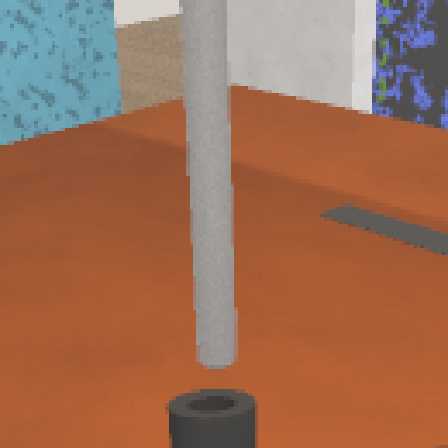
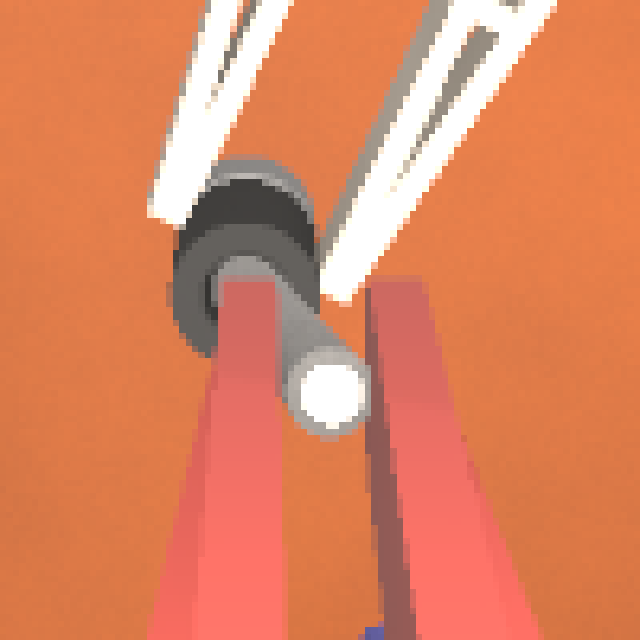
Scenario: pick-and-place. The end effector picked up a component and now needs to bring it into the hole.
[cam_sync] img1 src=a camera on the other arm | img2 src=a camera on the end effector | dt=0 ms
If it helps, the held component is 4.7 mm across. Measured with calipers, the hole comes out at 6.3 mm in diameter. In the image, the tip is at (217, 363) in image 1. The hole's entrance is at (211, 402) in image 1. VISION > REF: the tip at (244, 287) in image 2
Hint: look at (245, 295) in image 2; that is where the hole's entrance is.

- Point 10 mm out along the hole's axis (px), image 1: (207, 325)
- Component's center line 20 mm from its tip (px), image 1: (211, 205)
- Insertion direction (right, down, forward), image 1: [0.05, 0.91, 0.42]
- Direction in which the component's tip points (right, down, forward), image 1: [0.04, 0.81, 0.59]
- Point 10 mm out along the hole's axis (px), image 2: (244, 333)
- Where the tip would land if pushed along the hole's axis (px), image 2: (244, 266)
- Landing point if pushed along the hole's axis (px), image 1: (219, 407)

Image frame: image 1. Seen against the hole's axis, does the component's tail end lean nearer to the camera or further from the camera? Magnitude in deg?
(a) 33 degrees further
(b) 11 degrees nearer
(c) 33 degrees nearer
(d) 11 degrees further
b

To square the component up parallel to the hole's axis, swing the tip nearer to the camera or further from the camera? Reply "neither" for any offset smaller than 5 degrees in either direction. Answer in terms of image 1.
Nearer

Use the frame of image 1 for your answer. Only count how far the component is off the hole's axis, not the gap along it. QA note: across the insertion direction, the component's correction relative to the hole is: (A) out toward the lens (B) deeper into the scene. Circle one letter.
B

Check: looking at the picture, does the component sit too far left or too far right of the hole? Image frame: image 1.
Too far right

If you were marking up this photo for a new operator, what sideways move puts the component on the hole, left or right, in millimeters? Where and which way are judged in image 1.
Left, 1.0 mm

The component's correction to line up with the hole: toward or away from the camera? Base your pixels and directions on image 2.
Away
